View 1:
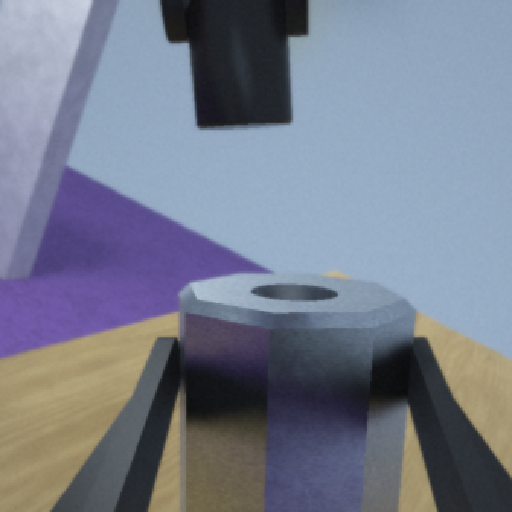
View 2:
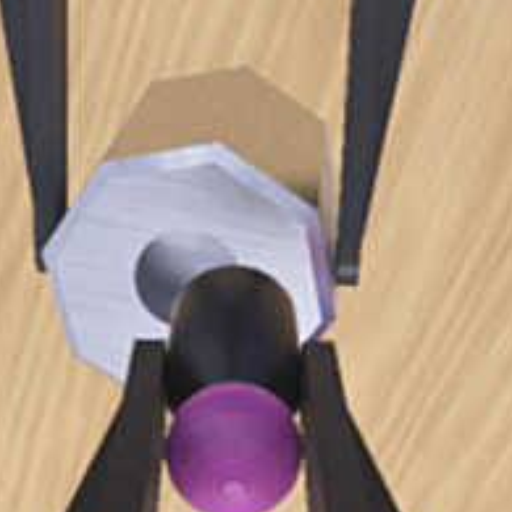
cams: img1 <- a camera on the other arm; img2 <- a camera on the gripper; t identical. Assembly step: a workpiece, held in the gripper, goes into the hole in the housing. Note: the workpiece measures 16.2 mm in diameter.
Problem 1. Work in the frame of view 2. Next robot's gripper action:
Tilt the workpiece's tail end 5.1 degrees left, pivoting on its leading end. Shift the workpiece 7.7 mm left and 9.4 mm to the far side. Then slide it straight in.
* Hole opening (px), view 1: (294, 292)
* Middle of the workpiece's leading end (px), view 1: (244, 126)
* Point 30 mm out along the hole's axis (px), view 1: (301, 126)
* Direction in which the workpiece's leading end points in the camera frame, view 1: [0.05, 0.96, 0.28]
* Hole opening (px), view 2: (187, 280)
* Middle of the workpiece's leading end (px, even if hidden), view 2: (233, 321)
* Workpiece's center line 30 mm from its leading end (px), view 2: (233, 442)
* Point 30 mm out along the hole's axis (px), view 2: (158, 371)
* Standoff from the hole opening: 29.2 mm
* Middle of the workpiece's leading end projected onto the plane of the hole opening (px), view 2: (252, 238)
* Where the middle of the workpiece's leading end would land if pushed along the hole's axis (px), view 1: (241, 297)
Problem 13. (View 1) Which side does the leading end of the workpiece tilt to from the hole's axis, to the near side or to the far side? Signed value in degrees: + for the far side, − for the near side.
0.0
